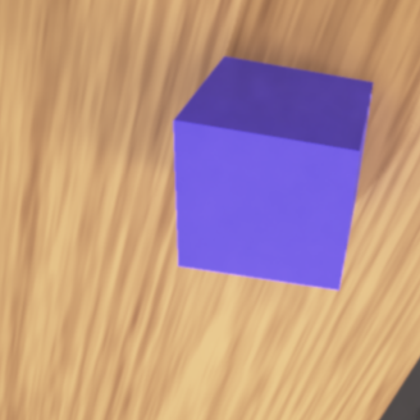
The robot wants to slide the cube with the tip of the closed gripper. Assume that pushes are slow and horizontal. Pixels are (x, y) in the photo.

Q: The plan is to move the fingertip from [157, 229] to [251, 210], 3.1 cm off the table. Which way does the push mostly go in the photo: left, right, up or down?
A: right

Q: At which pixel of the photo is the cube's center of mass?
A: [280, 170]

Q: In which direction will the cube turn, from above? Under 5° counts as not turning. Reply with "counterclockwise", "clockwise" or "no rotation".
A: counterclockwise
